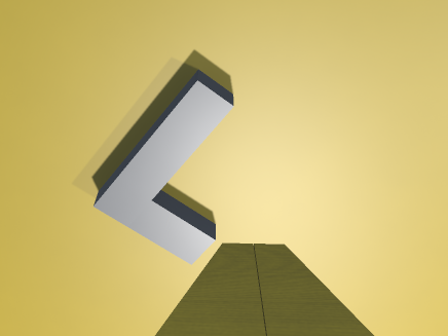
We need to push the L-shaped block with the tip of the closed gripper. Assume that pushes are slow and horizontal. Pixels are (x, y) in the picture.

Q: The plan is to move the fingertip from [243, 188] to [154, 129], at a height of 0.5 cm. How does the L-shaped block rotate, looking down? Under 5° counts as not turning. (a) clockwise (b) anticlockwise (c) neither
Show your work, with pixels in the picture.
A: In the picture, it goes mostly left.
The center of mass is at [165, 176].
The push's line passes above the center of mass.
Pushing left, above the center of mass, turns it counterclockwise.
Answer: b
